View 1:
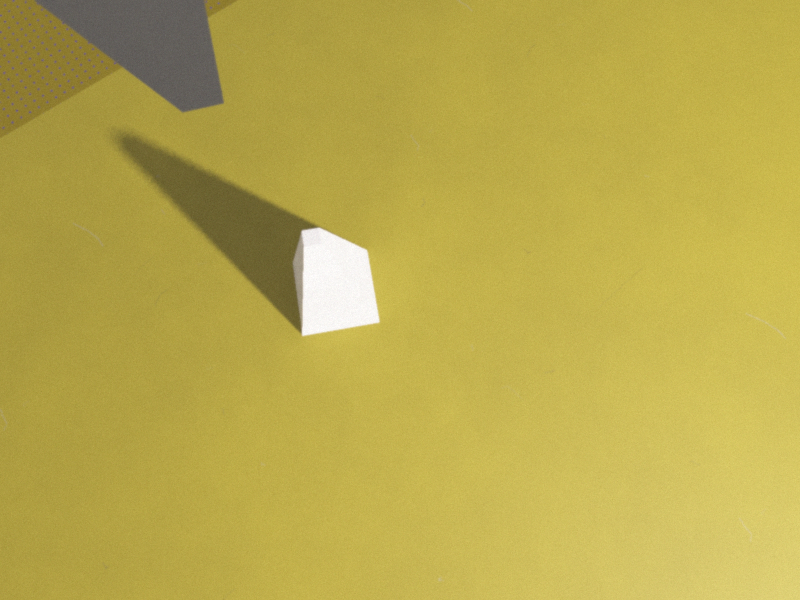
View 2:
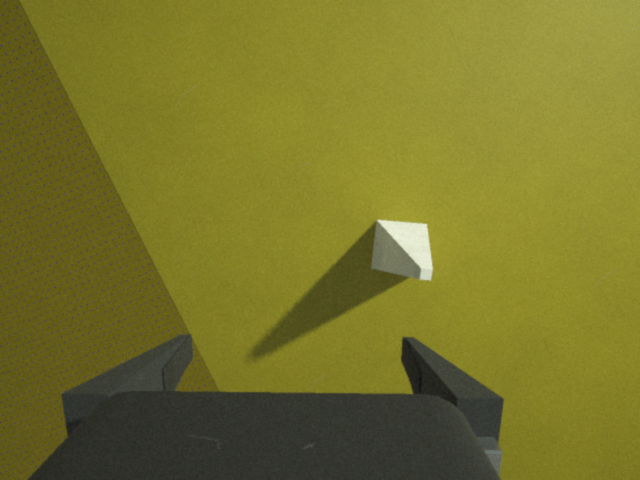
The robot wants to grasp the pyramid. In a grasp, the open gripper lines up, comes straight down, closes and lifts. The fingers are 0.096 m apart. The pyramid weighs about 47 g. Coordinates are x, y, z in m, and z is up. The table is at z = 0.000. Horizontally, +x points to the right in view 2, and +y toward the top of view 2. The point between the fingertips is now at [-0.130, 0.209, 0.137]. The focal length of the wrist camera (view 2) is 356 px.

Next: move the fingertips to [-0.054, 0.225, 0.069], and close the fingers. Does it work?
Yes.

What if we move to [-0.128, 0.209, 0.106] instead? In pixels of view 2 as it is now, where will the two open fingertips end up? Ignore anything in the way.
[215, 318] and [392, 320]

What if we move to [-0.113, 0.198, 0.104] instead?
[244, 335] and [417, 337]

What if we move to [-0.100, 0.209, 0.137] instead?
[256, 346] and [465, 348]

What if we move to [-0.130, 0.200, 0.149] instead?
[183, 379] and [407, 381]
